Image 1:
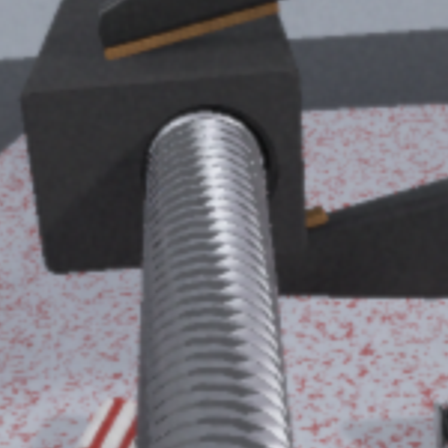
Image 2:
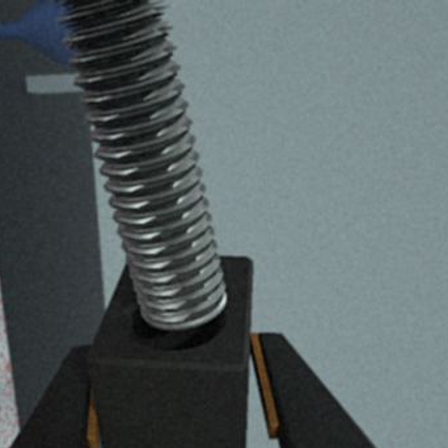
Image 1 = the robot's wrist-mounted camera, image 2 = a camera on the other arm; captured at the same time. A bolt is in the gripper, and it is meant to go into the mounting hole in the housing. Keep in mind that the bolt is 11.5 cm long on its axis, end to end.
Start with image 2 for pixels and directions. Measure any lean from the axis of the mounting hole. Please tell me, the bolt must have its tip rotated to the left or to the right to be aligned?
To the left.

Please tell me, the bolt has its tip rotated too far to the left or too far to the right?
Too far to the right.

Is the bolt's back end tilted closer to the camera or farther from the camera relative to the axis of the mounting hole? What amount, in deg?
Farther, 2.5 deg

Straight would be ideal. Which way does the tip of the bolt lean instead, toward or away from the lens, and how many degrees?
Toward the lens, 2.5°

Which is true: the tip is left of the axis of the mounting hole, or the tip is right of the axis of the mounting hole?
Right

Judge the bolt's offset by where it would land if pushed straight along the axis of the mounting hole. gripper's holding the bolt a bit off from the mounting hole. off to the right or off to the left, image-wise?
to the right
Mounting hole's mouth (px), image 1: x=209, y=172
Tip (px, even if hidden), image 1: x=204, y=163
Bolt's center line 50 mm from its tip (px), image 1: x=210, y=330
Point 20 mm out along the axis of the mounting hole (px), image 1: x=212, y=211
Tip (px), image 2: x=185, y=307
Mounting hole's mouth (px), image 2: x=173, y=318
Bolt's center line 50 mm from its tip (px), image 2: x=127, y=75
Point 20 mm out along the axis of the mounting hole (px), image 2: x=169, y=239
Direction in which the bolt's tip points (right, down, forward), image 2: [0.22, 0.82, 0.52]
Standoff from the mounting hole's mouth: 0.3 cm
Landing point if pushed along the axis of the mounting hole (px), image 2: x=185, y=316
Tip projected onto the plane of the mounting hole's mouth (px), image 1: x=204, y=158
